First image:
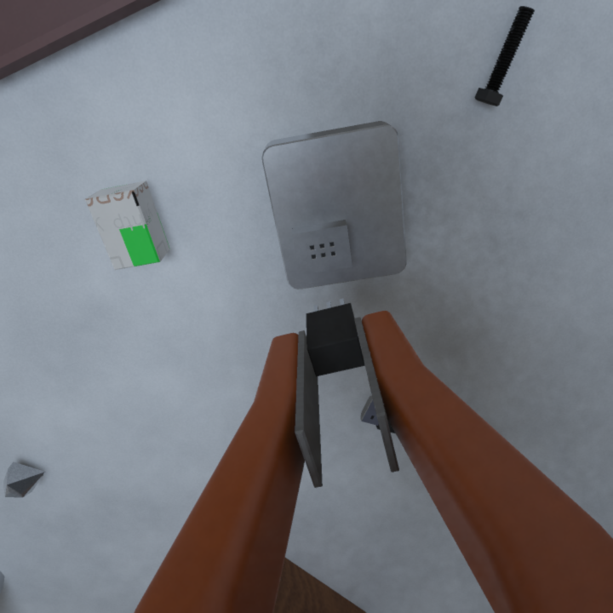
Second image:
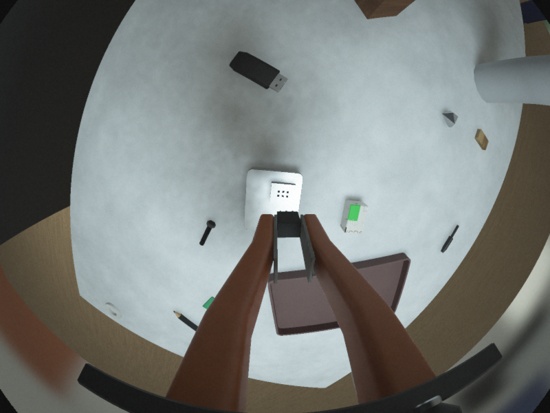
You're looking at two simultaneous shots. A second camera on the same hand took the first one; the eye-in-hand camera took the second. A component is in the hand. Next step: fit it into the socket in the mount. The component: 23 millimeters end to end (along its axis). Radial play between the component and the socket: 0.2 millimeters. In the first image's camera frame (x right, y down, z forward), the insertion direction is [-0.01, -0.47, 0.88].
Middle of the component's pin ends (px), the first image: (330, 309)
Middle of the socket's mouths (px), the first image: (322, 250)
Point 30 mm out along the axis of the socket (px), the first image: (327, 288)
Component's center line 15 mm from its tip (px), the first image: (334, 339)
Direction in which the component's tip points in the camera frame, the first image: [-0.01, -0.47, 0.88]
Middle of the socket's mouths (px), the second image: (283, 194)
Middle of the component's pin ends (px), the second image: (286, 213)
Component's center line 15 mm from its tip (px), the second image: (287, 224)
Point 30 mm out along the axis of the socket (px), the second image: (285, 206)
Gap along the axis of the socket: 43.0 mm
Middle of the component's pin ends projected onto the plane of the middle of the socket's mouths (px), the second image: (282, 194)
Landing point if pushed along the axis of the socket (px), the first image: (322, 250)
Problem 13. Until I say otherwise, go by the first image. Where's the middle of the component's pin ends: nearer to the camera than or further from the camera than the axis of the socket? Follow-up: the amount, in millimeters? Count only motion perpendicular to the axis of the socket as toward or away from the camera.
0.1 mm nearer
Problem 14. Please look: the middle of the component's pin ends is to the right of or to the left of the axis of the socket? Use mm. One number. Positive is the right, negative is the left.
0.1
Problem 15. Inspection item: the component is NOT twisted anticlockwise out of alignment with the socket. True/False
False
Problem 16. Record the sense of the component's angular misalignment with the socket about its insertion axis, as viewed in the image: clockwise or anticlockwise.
anticlockwise
